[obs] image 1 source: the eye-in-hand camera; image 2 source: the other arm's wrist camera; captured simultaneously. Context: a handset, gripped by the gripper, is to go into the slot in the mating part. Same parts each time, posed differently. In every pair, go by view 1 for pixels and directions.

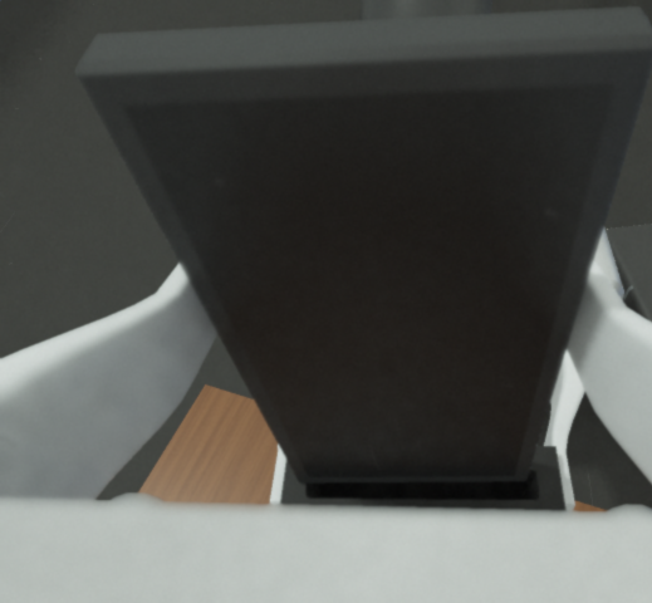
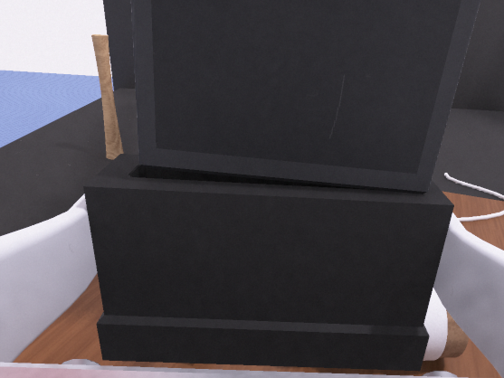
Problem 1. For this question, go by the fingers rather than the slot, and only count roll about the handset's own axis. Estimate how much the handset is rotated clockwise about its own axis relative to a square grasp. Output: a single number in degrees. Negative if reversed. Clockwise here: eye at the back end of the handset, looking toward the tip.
0
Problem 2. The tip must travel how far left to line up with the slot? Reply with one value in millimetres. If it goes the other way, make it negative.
-3.0
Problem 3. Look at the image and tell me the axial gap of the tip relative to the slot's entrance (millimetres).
1.6 mm

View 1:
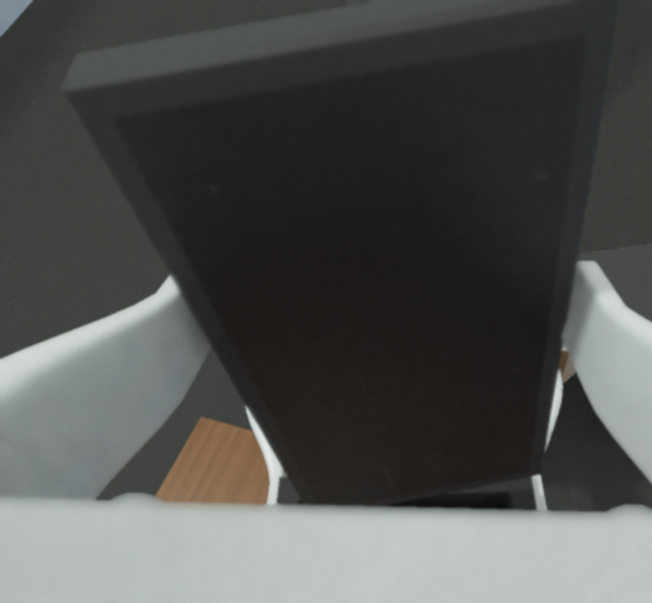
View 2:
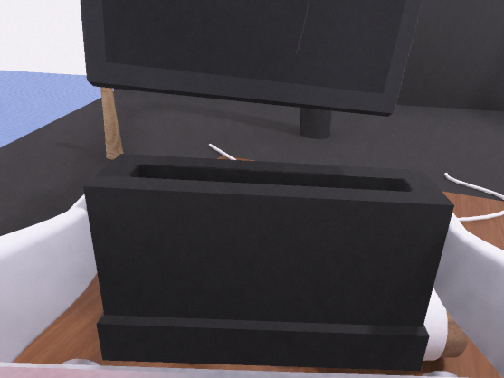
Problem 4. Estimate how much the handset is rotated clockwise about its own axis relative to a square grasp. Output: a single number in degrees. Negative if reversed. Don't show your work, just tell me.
-10
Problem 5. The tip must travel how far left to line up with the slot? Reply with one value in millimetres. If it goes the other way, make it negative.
5.8
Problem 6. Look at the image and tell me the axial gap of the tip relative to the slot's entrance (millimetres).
17.8 mm

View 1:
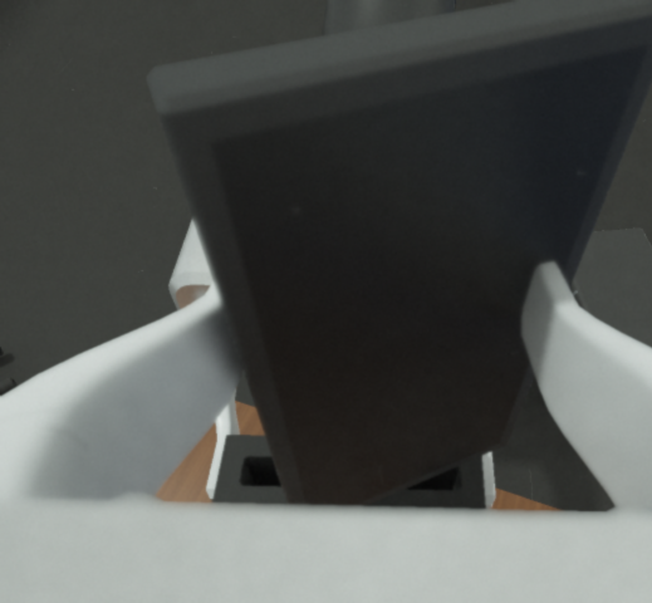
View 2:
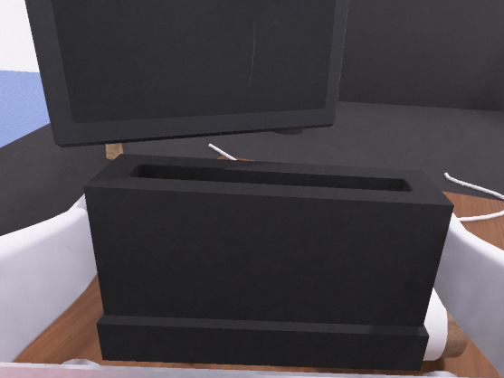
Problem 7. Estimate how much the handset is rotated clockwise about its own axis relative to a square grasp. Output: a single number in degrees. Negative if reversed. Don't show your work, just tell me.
-25
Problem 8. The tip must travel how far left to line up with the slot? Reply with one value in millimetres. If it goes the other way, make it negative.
14.9
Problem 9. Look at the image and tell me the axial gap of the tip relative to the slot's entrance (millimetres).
8.9 mm

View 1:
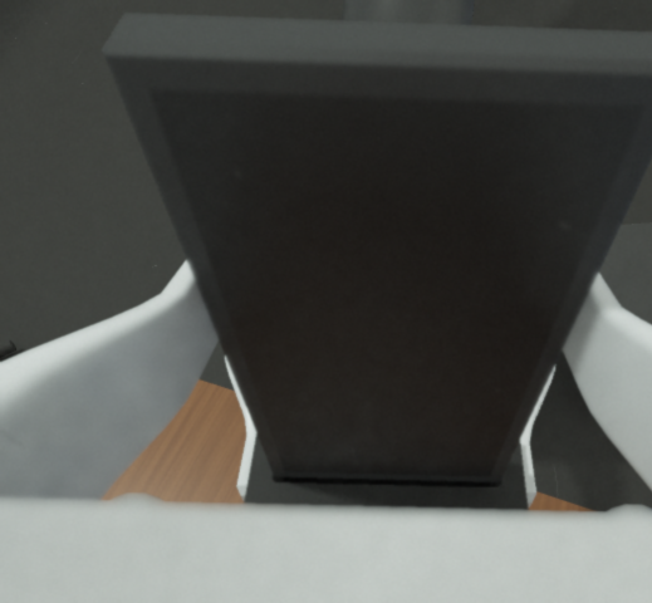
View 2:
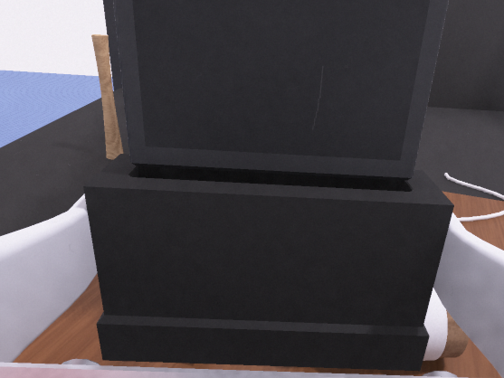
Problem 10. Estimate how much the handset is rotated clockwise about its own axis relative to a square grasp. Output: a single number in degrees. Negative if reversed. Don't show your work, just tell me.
0
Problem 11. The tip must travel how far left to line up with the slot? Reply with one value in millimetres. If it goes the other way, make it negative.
0.0
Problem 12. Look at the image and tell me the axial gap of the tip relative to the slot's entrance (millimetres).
2.0 mm

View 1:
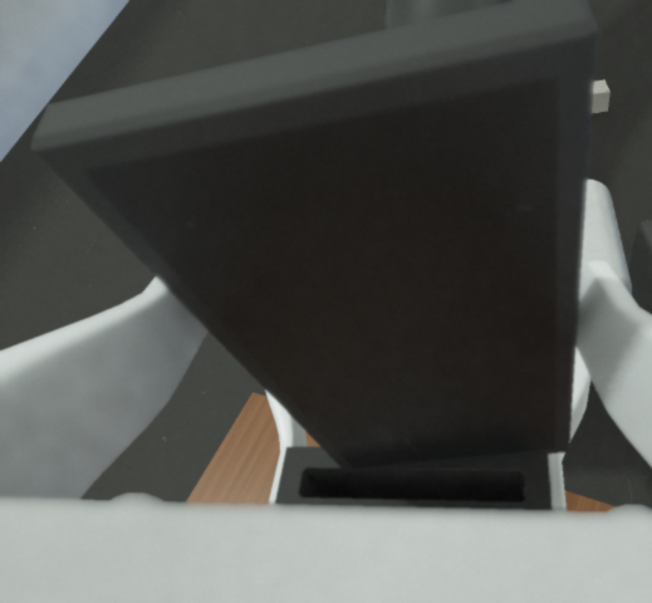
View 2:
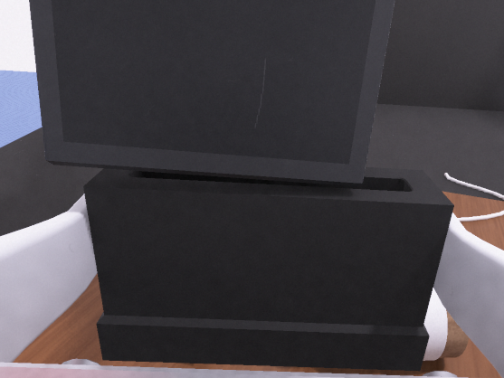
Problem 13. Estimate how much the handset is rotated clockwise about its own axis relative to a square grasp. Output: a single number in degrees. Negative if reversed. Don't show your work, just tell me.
-2
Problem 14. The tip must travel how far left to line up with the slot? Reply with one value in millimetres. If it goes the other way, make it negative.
14.9
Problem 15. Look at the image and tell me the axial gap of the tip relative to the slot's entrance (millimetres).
3.6 mm

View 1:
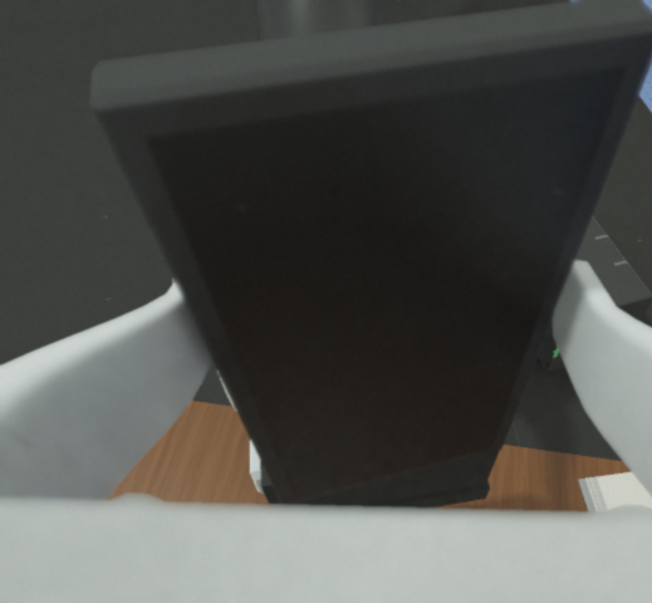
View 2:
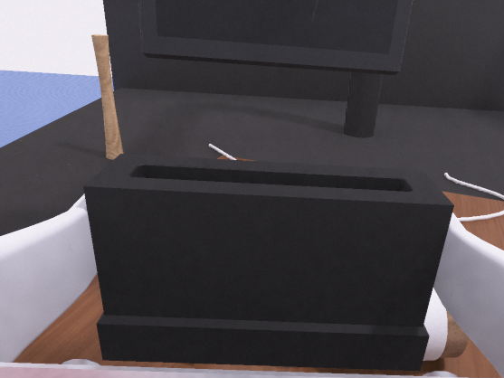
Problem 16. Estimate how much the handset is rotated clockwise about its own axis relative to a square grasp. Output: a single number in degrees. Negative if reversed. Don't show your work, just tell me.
-16
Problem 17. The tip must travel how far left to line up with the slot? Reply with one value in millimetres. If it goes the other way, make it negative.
4.4
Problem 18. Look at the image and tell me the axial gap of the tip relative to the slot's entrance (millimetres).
22.8 mm
